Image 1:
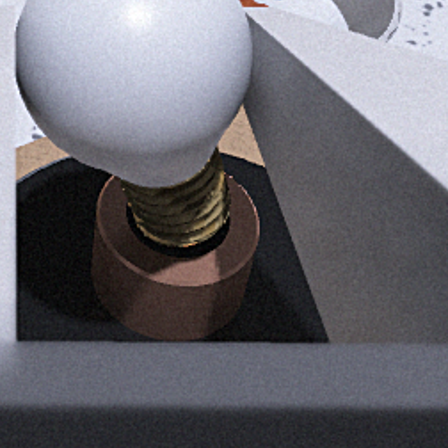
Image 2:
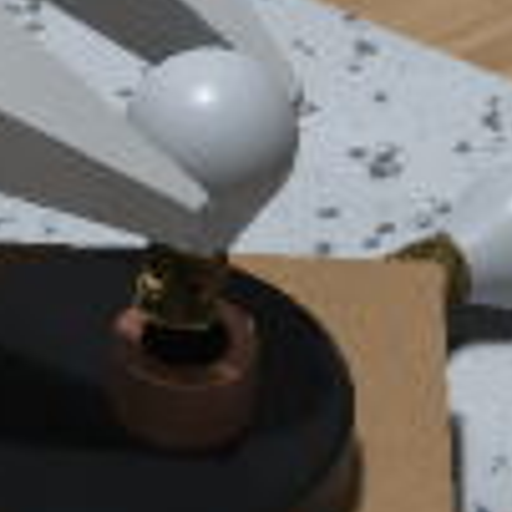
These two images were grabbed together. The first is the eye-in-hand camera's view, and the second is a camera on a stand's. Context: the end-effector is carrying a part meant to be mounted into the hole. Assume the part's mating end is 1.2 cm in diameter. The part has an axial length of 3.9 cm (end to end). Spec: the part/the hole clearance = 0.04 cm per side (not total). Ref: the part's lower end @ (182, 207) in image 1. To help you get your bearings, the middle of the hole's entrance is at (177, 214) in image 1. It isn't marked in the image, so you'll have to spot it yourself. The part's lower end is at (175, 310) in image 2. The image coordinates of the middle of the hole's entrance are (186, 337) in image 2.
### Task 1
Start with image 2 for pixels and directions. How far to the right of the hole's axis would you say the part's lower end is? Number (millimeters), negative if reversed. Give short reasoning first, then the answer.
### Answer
Bottom at (175, 310), hole at (186, 337)
Gap along the axis ≈ 4.0 mm
Pushed straight in, it lands at (174, 332)
Its miss has a component of 12.3 px to the left
Scale that way ≈ 7.17 px/mm
Offset = 12.3 / 7.17 = 1.7 mm
Answer: -1.7

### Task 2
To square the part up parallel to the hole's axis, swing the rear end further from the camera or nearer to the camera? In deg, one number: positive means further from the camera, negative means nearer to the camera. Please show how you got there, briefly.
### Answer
Bottom at (175, 310)
30 mm back along its center line: (214, 114)
If it were straight, that would be at (184, 143)
The difference has a component of 39.7 px further from the camera
At about 4.66 px/mm, that's 39.7 / 4.66 = 8.5 mm
Its rear end leans asin(8.5 / 30) = 16° that way, so its bottom points nearer to the camera
Answer: -16

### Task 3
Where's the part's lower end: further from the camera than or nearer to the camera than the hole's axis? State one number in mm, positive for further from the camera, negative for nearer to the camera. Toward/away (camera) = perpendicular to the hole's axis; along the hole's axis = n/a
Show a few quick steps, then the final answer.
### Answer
Image 2: bottom at (175, 310), hole at (186, 337)
Image 1: bottom at (182, 207), hole at (177, 214)
Let g be the gap along the axis, d the offset away from image 2's camera, and s the offset to the right in image 2
s ≈ -1.7 mm
In image 2 it looks 3.6 mm out along the axis: 0.74 g + 0.67 d = 3.6
In image 1 it looks 1.0 mm out along the axis: 0.63 g - 0.51 d + 0.58 s = 1.0
Solving: g = 4.0 mm, d = 1.0 mm
Answer: 1.0
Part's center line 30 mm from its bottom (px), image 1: (123, 30)
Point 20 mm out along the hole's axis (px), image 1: (198, 101)
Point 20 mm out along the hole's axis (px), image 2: (192, 228)
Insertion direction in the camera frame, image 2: [-0.03, 0.77, 0.64]
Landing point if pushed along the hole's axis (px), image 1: (179, 227)

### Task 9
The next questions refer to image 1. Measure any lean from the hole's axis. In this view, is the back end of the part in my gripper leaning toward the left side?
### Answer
Yes

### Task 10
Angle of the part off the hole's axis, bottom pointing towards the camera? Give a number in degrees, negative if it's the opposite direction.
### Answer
-6

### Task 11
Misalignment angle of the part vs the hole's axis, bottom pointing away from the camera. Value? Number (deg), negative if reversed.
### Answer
6
